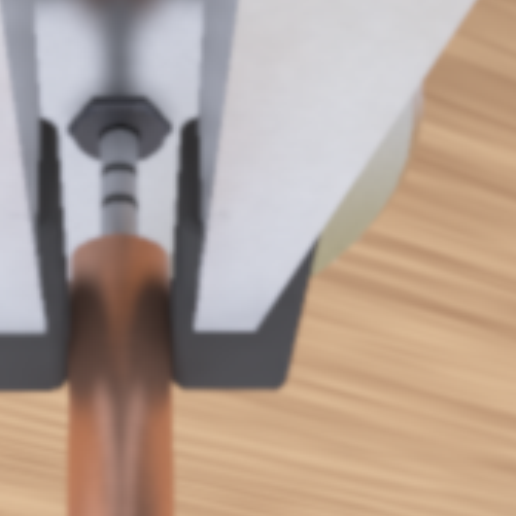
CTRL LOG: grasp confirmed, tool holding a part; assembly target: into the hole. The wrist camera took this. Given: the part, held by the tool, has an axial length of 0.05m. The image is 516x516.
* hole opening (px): [119, 136]
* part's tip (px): [119, 136]
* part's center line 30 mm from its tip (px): [120, 418]
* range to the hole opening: 13.9 cm
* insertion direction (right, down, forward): [0.00, -0.88, 0.47]
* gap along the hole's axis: 0.2 mm
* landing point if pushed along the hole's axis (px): [119, 135]
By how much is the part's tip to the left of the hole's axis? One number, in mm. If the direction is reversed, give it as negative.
0.1
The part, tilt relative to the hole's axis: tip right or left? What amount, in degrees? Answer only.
0 degrees
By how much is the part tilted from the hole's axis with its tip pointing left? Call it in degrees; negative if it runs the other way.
0
